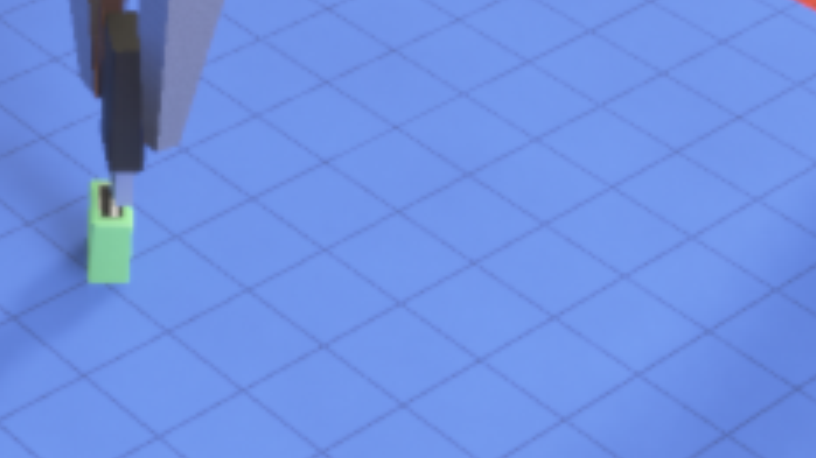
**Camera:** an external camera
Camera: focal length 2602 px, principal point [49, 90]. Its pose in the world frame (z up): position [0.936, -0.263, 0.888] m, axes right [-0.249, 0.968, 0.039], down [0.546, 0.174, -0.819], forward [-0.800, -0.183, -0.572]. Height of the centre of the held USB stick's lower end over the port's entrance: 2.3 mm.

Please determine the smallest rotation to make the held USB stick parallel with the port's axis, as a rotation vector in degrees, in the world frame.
[-1, -1, 0]

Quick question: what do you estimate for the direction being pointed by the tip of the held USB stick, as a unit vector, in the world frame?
[-0.02, 0.02, -1.00]

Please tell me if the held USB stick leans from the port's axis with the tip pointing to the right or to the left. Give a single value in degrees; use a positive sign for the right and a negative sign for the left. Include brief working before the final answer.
Tip at [120, 191]
30 mm back along its center line: [124, 91]
If it were straight, that would be at [127, 89]
The difference has a component of 3.3 px to the left
At about 4.27 px/mm, that's 3.3 / 4.27 = 0.8 mm
Its tail end leans asin(0.8 / 30) = 2° that way, so its tip points to the right
=> 2

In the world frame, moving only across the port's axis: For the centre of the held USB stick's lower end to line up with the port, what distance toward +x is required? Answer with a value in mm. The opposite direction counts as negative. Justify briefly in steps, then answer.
Move to the right ≈ -2.1 mm, along [-0.19, 0.98, 0.00]
Move further from the camera ≈ -1.0 mm, along [-0.98, -0.19, 0.00]
x: -2.1 × -0.19 + -1.0 × -0.98 = 1.4 mm
=> 1.4

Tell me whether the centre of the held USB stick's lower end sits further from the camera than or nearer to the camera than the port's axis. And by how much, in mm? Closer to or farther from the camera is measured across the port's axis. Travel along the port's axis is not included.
further, 1.0 mm

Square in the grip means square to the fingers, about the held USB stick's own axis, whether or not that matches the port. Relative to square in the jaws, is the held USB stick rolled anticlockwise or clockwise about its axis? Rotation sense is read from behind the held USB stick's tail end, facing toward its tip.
clockwise

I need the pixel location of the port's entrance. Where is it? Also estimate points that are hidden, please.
[111, 201]

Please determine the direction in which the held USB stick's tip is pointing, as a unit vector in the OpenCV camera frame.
[-0.01, 0.81, 0.59]

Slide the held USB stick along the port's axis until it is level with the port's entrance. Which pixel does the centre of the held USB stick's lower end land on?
[120, 199]
